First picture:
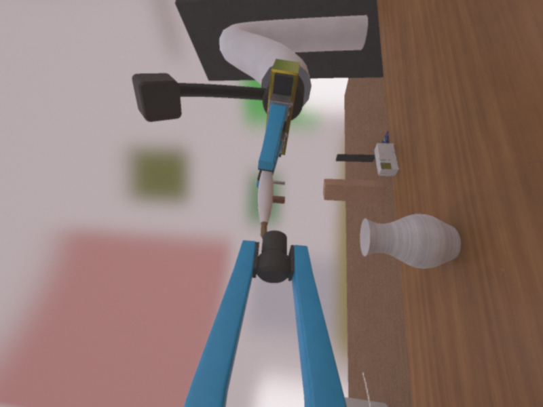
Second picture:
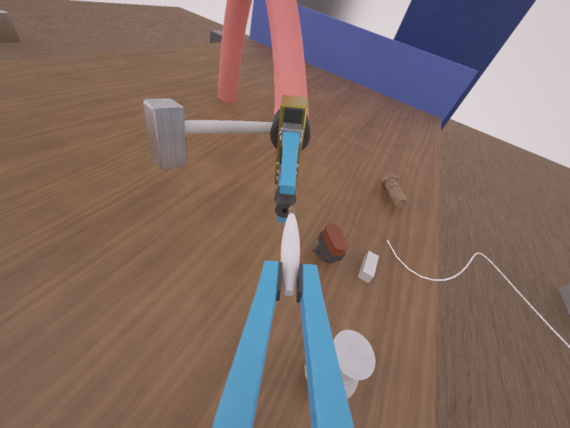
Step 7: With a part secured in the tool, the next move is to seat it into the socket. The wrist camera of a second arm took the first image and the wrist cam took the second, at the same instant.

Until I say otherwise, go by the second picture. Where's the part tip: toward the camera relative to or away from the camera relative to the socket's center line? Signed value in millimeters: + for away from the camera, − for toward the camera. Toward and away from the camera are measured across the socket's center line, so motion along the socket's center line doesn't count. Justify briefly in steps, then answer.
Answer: The second picture: tip at (291, 206), socket at (284, 210)
The first picture: tip at (263, 238), socket at (274, 237)
Let g be the gap along the axis, d the offset away from the second picture's camera, and s the offset to the right in the second picture
s ≈ 5.2 mm
In the second picture it looks -3.3 mm out along the axis: 0.63 g + 0.78 d - 0.02 s = -3.3
In the first picture it looks -0.6 mm out along the axis: 0.81 g - 0.08 d - 0.58 s = -0.6
Solving: g = 2.4 mm, d = -6.0 mm
Answer: -6.0
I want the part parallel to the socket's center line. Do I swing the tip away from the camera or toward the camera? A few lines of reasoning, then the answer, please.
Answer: If it were straight, the part would be seen about 38° from end-on
It's seen about 36° from end-on
Its tail end leans 38 - 36 = 2° toward the camera, so its tip points away from the camera
Answer: toward
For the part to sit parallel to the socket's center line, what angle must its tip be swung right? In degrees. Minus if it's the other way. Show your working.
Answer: Tip at (291, 206)
50 mm back along its center line: (290, 260)
If it were straight, that would be at (290, 262)
The difference has a component of 0.1 px left
At about 1.82 px/mm, that's 0.1 / 1.82 = 0.1 mm
Its tail end leans asin(0.1 / 50) = 0° that way
Answer: 0
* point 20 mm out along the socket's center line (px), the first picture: (276, 211)
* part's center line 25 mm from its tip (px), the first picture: (265, 207)
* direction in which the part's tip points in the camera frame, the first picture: [-0.02, 0.72, -0.69]
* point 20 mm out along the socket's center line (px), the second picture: (283, 229)
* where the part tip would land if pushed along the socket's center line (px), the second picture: (291, 204)
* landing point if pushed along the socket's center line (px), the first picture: (263, 241)
